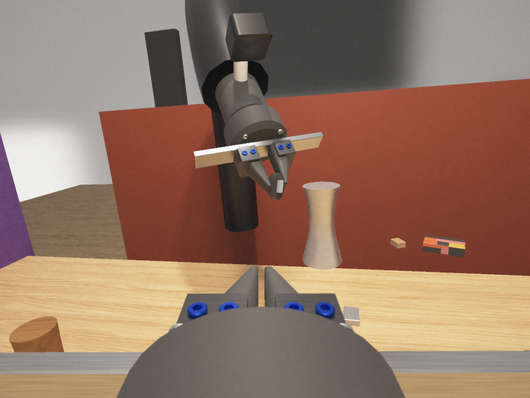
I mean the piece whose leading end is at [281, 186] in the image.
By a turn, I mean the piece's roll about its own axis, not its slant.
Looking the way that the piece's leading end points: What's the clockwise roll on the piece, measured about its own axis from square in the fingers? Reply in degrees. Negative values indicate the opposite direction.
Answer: -16
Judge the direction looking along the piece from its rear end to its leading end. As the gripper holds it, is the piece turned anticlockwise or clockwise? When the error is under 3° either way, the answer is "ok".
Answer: anticlockwise
